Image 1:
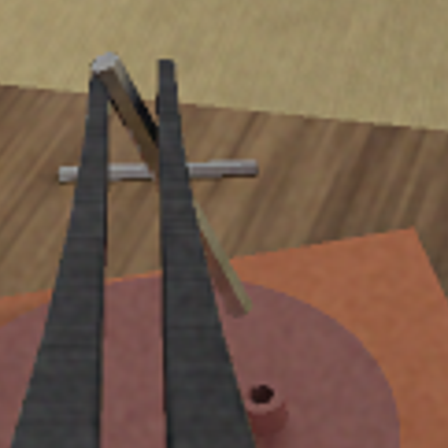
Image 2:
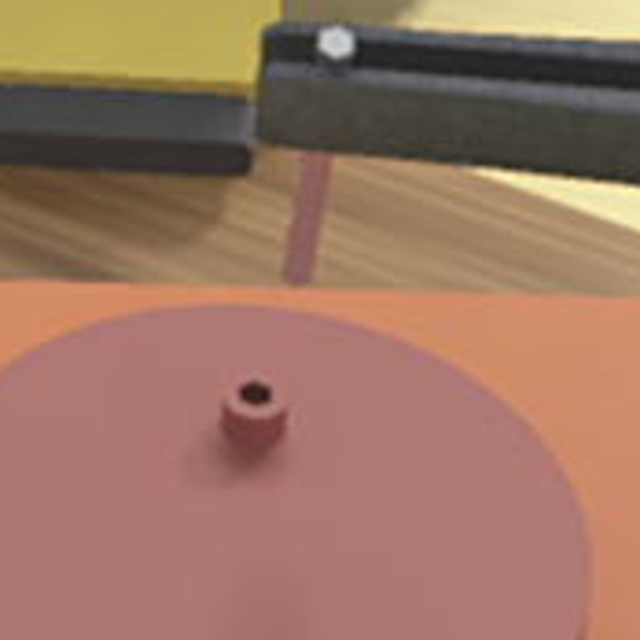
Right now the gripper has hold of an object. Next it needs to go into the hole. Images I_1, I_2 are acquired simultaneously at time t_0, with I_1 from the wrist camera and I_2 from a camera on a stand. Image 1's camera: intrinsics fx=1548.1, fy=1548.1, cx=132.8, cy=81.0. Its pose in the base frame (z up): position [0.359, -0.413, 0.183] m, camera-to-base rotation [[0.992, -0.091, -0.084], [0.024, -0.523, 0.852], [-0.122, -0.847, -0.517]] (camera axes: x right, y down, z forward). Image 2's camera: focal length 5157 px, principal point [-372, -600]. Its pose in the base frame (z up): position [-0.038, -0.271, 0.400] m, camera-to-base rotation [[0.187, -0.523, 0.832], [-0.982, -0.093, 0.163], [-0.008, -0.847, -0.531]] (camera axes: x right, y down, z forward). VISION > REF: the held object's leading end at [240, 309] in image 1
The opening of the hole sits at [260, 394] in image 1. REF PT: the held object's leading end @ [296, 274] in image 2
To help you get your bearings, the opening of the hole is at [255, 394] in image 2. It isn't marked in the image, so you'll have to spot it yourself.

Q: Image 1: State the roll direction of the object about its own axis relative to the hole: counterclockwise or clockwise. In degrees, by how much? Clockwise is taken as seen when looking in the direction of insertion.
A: Can't tell exactly from this view: somewhere between 16° clockwise and 18° counterclockwise. A closer look or another angle would help.

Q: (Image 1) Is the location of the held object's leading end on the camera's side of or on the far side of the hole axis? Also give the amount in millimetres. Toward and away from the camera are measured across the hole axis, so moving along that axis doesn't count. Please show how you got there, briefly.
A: Image 1: tip at [240, 309], hole at [260, 394]
Image 2: tip at [296, 274], hole at [255, 394]
Let g be the gap along the axis, d the offset away from image 1's camera, and s the offset to the right in image 1
s ≈ -1.4 mm
In image 1 it looks 10.7 mm out along the axis: 0.73 g + 0.68 d = 10.7
In image 2 it looks 3.1 mm across the axis (right is positive): -1.0 d = 3.1
Solving: g = 17.5 mm, d = -3.1 mm
Answer: Camera's side, 3.1 mm

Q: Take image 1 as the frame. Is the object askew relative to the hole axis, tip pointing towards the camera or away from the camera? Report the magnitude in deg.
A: Away, 3°

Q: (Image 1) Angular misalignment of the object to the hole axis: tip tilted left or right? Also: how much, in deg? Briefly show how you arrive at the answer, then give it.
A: Tip at [240, 309]
30 mm back along its center line: [145, 135]
If it were straight, that would be at [218, 111]
The difference has a component of 75.4 px left
At about 8.58 px/mm, that's 75.4 / 8.58 = 8.8 mm
Its back end leans asin(8.8 / 30) = 17° that way, so its tip points right
Answer: Right, 17°

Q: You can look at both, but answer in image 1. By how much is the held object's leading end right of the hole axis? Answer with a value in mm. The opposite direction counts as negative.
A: -1.4

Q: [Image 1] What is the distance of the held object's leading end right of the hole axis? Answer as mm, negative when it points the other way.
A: -1.4

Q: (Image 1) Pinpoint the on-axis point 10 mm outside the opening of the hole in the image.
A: [254, 337]

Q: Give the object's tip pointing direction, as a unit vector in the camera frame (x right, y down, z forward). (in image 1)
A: [0.41, 0.75, 0.52]

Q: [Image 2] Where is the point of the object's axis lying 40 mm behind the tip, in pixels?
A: [335, 49]

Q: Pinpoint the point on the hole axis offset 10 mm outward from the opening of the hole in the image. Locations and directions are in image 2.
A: [261, 319]

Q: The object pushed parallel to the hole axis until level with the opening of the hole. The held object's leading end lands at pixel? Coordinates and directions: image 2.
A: [285, 406]

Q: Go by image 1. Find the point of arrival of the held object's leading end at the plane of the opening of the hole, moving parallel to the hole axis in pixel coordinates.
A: [252, 412]

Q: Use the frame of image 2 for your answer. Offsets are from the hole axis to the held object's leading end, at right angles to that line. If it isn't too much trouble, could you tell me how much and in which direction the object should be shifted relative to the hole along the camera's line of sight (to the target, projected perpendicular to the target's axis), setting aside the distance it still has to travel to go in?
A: 1.4 mm away from the camera

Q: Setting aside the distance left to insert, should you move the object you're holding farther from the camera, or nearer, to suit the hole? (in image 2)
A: Farther
